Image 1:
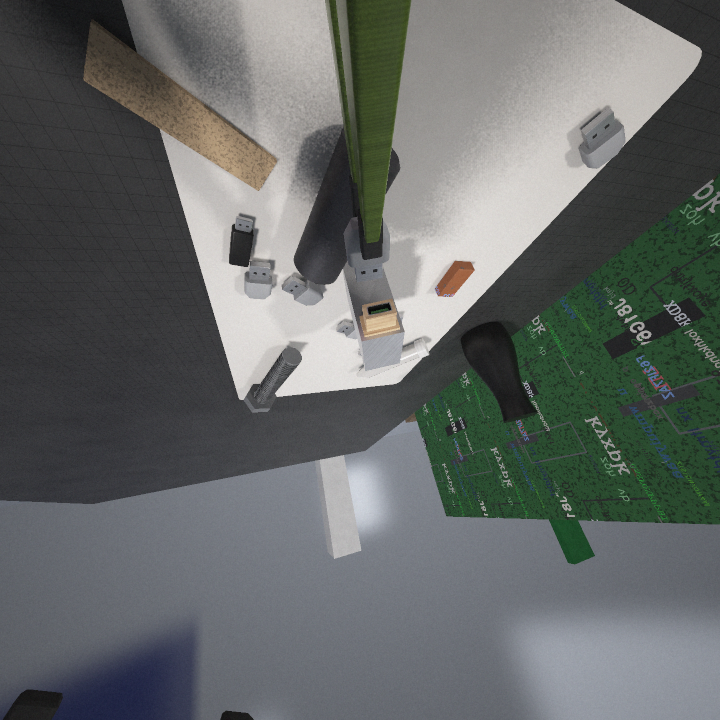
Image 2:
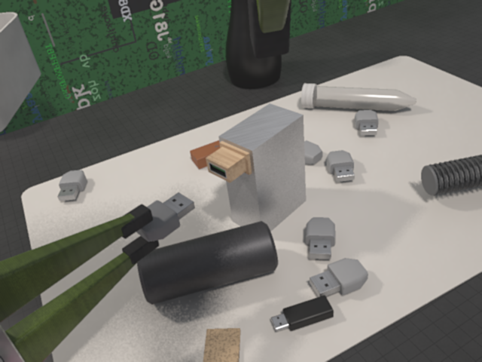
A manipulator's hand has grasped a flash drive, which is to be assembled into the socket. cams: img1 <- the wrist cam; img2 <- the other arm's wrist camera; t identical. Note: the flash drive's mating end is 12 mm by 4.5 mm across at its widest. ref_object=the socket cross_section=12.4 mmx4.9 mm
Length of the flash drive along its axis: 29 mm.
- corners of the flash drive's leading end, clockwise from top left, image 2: (178, 191), (194, 201), (195, 208), (179, 198)
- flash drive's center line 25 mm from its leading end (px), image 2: (147, 227)
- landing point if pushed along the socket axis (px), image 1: (370, 310)
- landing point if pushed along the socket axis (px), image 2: (223, 173)
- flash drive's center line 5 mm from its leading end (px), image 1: (368, 268)
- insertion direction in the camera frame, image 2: [0.68, -0.51, 0.53]
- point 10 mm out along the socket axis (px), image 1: (379, 297)
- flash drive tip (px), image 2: (186, 199)
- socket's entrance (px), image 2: (217, 170)
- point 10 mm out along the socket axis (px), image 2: (204, 179)
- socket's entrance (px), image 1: (379, 308)
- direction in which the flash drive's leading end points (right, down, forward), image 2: [0.68, -0.51, 0.53]
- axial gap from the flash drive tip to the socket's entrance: 27 mm
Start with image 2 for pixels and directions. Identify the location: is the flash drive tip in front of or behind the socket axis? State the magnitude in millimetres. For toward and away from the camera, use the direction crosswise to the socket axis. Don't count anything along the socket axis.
in front, 3 mm
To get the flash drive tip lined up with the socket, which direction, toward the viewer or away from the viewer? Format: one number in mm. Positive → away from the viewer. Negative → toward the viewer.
3
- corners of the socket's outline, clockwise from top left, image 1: (367, 307), (389, 302), (391, 309), (369, 314)
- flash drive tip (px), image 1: (368, 276)
